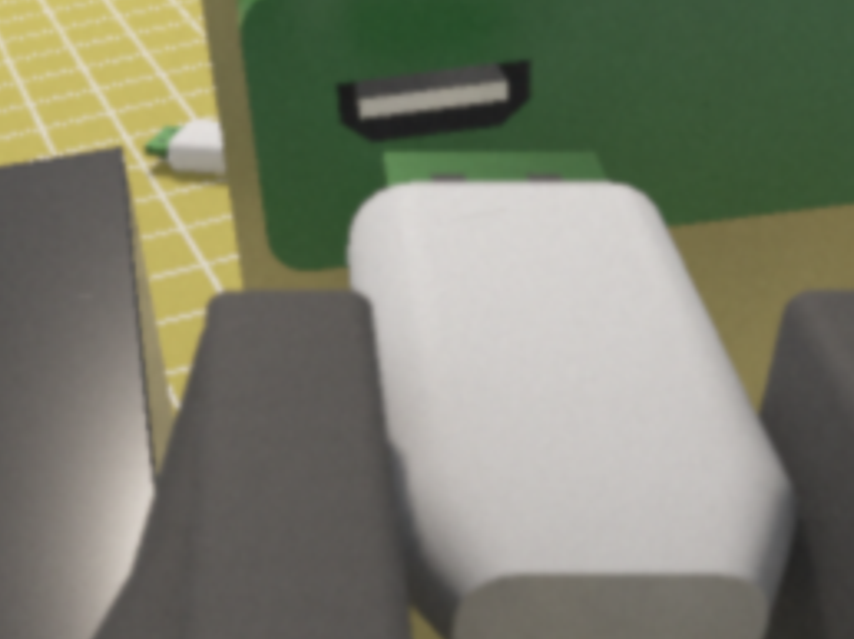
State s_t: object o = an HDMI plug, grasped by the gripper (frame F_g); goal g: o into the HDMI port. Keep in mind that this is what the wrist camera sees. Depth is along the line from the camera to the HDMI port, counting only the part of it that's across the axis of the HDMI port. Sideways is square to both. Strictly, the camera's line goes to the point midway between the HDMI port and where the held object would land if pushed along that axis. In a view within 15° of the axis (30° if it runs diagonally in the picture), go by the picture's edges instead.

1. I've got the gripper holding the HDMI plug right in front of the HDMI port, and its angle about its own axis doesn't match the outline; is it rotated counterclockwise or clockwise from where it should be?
It's rotated 7° clockwise from where it should be.
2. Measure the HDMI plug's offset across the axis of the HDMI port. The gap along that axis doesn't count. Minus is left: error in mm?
1.4 mm
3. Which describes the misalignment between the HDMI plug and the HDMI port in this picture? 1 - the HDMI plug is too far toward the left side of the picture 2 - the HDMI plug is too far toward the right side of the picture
2
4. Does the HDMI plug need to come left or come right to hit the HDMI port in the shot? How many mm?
Left, 1.4 mm
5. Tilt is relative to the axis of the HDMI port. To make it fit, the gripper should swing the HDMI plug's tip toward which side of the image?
Left
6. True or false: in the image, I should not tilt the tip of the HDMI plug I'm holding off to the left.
False
